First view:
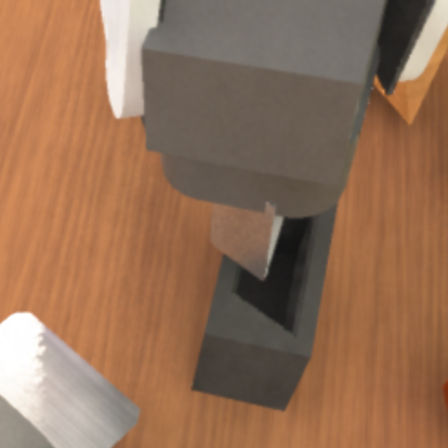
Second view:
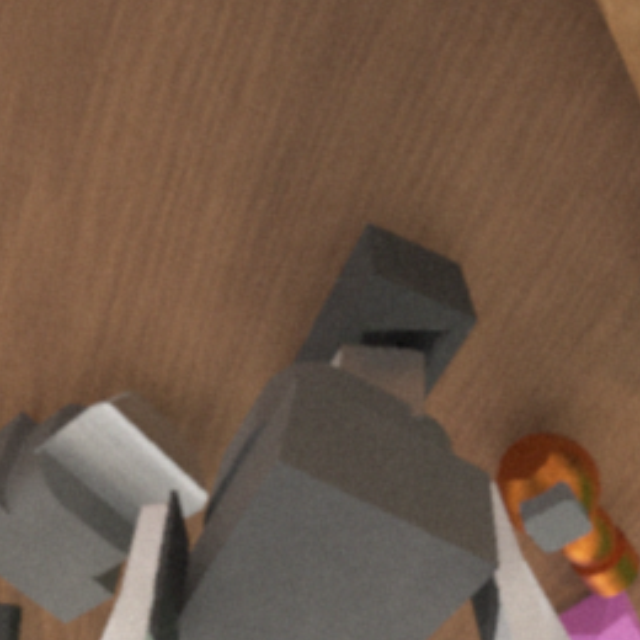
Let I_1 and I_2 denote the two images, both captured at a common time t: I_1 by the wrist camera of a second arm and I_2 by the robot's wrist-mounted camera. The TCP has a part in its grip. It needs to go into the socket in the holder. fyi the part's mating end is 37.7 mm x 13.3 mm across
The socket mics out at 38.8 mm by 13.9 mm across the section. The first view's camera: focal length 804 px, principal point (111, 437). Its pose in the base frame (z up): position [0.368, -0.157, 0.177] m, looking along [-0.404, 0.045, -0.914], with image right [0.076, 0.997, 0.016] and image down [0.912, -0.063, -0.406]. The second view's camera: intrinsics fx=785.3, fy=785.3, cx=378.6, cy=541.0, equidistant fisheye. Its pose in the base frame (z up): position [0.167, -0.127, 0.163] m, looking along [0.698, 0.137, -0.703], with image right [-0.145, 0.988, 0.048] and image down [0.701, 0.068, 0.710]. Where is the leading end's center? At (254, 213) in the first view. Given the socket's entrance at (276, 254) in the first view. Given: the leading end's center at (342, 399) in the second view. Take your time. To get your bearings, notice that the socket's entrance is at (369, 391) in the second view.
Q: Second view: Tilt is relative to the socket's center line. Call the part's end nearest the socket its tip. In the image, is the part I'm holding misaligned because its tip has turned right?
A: Yes
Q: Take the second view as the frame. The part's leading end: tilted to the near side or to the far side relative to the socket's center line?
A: far side
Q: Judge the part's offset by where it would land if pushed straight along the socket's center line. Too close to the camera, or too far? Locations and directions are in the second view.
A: Too close.
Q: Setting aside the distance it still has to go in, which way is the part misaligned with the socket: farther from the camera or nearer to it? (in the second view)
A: Nearer
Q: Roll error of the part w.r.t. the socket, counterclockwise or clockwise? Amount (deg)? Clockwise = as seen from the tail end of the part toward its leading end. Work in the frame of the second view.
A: clockwise, 4°
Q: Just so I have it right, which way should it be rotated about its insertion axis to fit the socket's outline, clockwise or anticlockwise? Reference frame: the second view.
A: Anticlockwise
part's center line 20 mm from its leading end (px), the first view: (262, 144)
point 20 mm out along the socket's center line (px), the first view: (296, 194)
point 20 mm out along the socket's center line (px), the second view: (373, 450)
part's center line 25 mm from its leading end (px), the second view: (331, 478)
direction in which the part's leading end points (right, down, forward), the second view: [0.04, -0.68, 0.73]
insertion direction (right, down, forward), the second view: [-0.05, -0.71, 0.70]
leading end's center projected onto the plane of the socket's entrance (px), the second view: (342, 373)
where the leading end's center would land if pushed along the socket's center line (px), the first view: (246, 241)
